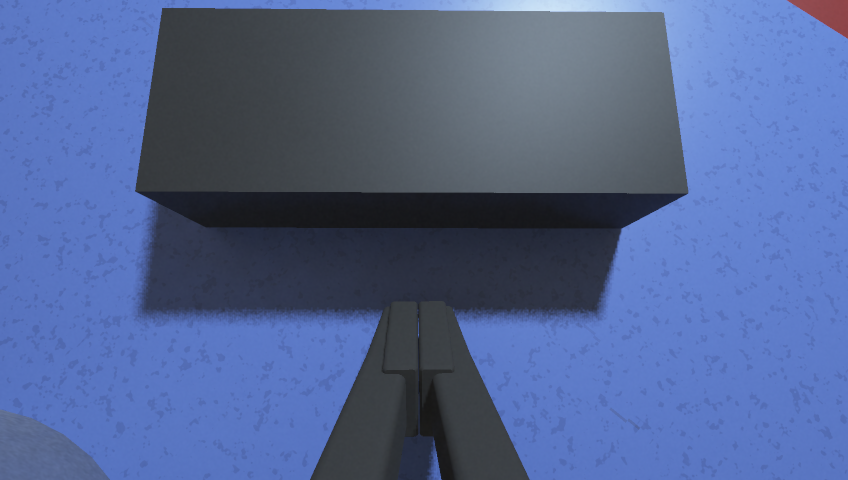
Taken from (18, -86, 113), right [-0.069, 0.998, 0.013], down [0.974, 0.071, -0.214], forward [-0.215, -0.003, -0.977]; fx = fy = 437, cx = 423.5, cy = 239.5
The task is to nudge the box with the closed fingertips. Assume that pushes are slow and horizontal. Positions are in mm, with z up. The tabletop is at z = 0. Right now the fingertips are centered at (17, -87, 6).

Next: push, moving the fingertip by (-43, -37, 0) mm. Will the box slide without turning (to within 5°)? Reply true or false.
false

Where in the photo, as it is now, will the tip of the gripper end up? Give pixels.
(288, 152)

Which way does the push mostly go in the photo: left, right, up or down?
up

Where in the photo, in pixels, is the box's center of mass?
(415, 129)

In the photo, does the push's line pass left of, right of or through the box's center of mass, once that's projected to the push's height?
Left of it
